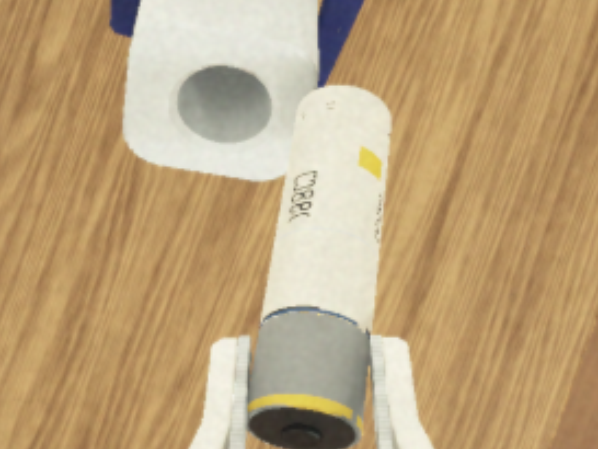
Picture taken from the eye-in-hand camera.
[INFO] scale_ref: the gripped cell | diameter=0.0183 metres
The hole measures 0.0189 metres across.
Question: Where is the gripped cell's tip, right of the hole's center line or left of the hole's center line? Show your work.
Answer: Tip at (344, 118), hole at (224, 110)
Gap along the axis ≈ 4.9 mm
Pushed straight in, it lands at (343, 102)
Its miss has a component of 118.7 px right
Scale that way ≈ 5.09 px/mm
Offset = 118.7 / 5.09 = 23.3 mm
Answer: right
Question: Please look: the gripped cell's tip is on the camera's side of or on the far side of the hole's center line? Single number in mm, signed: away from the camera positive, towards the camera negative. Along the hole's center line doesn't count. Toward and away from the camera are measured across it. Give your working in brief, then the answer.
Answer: Tip at (344, 118), hole at (224, 110)
Gap along the axis ≈ 4.9 mm
Pushed straight in, it lands at (343, 102)
Its miss has a component of 12.4 px towards the camera
Scale that way ≈ 4.14 px/mm
Offset = 12.4 / 4.14 = 3.0 mm
Answer: -3.0
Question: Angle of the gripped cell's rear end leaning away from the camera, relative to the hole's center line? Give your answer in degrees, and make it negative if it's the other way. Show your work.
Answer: Tip at (344, 118)
50 mm back along its center line: (313, 345)
If it were straight, that would be at (354, 318)
The difference has a component of 34.0 px away from the camera
At about 3.98 px/mm, that's 34.0 / 3.98 = 8.5 mm
Its rear end leans asin(8.5 / 50) = 10° that way, so its tip points towards the camera
Answer: +10
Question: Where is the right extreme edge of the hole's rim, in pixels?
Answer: (272, 112)
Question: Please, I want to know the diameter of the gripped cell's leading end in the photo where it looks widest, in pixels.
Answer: 95
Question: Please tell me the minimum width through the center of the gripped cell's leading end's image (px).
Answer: 65
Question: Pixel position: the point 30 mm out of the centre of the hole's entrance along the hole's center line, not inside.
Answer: (213, 216)
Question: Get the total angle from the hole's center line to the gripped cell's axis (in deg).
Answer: 12
